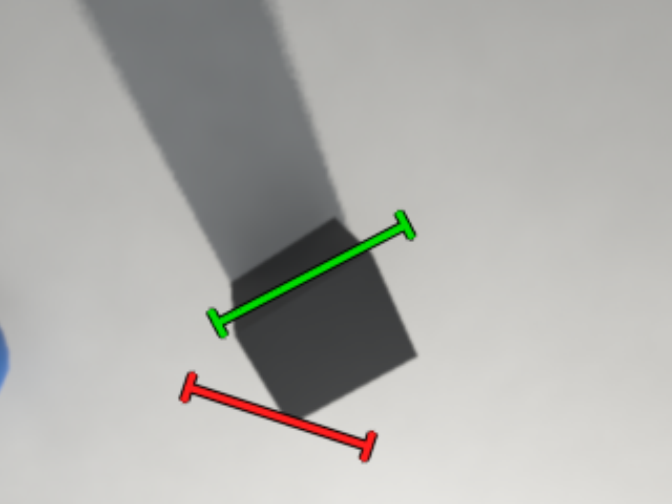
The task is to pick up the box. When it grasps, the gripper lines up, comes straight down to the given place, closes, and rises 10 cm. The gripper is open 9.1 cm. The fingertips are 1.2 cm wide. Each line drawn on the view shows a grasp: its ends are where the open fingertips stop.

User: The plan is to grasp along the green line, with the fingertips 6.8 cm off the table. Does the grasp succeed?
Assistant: Yes
